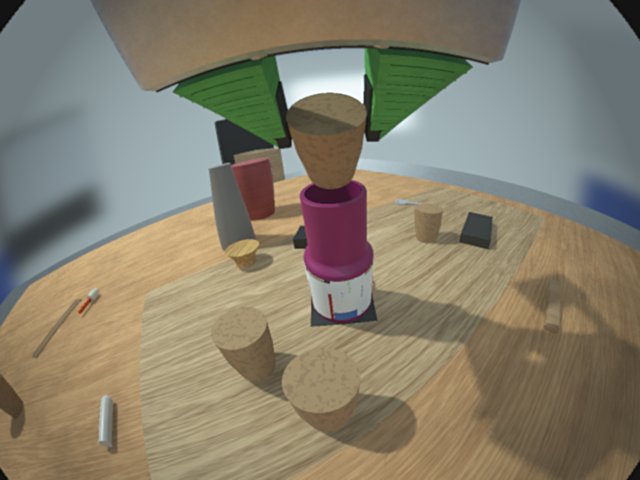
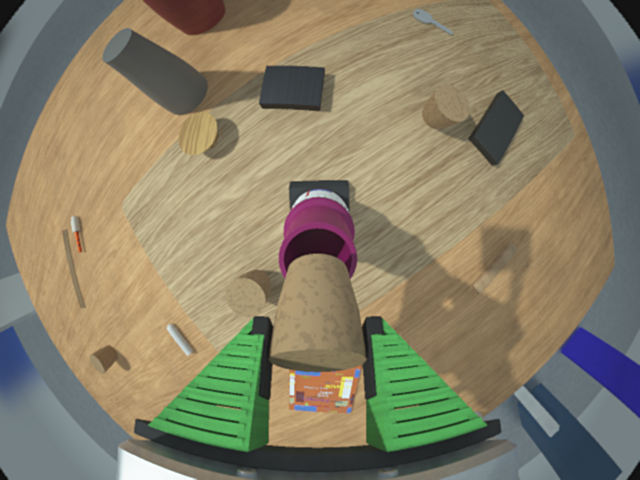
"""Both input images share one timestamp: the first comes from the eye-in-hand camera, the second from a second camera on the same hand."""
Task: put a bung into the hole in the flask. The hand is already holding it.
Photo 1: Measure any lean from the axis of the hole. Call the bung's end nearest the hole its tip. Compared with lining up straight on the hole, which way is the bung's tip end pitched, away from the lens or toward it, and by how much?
Away from the lens, 28°

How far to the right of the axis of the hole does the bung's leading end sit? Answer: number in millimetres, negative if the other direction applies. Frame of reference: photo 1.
0.2

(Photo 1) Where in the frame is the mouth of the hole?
[332, 190]

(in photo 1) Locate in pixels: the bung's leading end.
[331, 170]

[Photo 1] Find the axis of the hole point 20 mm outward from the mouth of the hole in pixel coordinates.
[329, 156]

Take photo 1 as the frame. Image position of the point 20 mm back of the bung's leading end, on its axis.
[328, 143]

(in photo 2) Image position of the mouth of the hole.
[317, 261]

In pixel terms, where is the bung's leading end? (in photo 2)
[317, 272]

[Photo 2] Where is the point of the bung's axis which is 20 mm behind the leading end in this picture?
[317, 315]

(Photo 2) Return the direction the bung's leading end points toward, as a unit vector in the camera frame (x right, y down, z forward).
[0.00, -0.76, 0.65]

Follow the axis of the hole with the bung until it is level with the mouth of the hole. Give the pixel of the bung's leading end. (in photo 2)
[318, 261]

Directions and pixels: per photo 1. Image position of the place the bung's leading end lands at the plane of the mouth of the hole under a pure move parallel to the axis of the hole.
[333, 190]

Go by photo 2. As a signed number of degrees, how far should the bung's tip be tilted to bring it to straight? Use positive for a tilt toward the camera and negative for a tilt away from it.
-28°

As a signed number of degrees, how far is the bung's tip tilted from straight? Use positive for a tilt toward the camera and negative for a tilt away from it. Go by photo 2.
+28°
